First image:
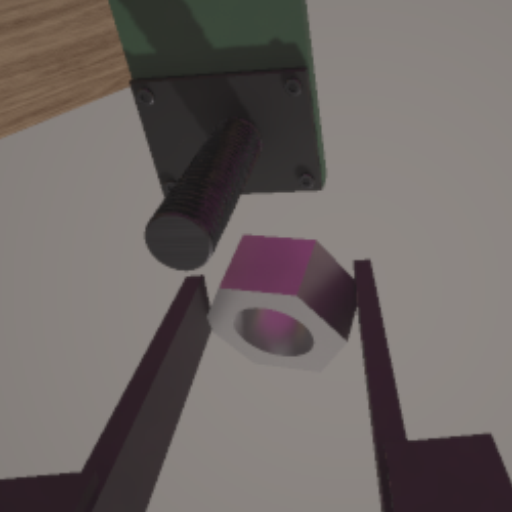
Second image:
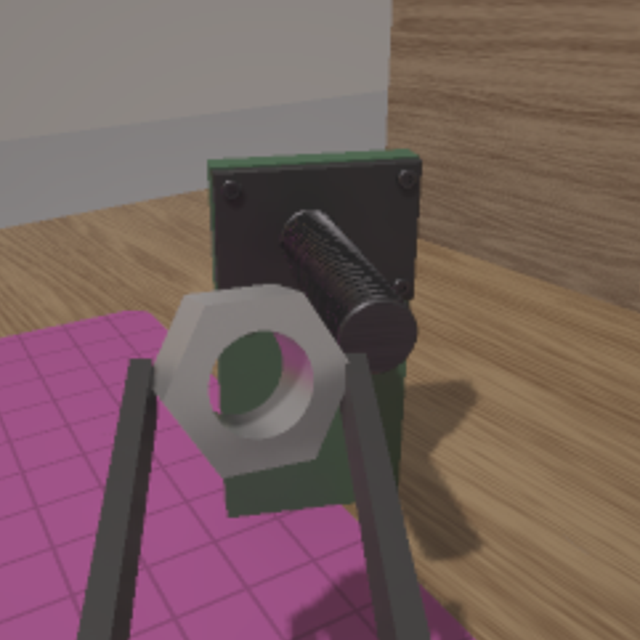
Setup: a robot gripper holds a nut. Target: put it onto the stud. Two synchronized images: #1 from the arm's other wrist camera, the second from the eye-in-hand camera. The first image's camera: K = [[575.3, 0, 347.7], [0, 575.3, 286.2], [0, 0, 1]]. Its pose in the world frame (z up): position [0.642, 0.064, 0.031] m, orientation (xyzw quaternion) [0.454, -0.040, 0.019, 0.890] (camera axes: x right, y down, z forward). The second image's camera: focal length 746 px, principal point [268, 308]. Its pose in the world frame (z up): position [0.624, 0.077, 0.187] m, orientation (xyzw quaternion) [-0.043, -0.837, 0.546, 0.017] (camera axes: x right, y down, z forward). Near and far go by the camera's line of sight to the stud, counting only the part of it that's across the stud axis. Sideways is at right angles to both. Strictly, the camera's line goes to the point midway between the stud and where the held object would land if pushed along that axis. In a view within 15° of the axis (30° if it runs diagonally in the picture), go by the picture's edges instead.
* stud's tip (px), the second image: [378, 338]
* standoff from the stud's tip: 1.38 cm
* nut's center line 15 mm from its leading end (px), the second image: [258, 382]
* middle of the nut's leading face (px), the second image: [236, 366]
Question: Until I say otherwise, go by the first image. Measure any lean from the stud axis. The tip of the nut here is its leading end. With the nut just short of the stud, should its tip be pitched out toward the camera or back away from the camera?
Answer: Back away from the camera
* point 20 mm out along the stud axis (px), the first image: [153, 285]
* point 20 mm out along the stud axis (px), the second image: [407, 380]
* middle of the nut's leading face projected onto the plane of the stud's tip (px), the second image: [228, 337]
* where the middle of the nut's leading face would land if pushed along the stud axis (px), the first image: [300, 250]
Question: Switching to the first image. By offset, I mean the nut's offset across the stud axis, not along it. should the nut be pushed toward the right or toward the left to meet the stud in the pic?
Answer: toward the left
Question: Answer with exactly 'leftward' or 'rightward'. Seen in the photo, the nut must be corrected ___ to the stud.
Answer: leftward
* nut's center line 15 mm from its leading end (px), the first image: [275, 326]
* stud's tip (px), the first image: [177, 243]
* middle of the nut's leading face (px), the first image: [292, 279]
